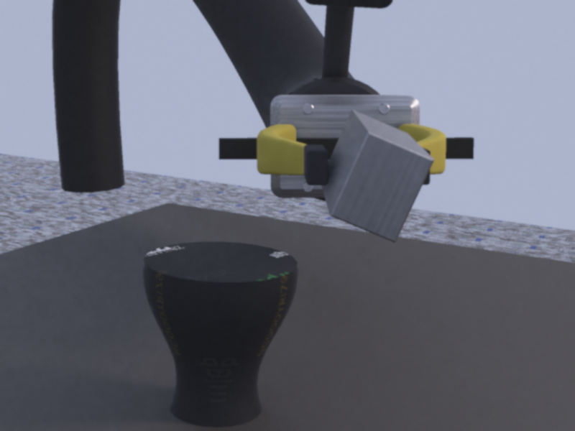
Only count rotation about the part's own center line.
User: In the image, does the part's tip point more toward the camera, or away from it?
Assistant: Toward
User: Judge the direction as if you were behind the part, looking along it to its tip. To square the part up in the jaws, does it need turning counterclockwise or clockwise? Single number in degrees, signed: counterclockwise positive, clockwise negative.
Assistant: -23.2
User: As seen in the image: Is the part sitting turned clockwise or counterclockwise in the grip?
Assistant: Clockwise
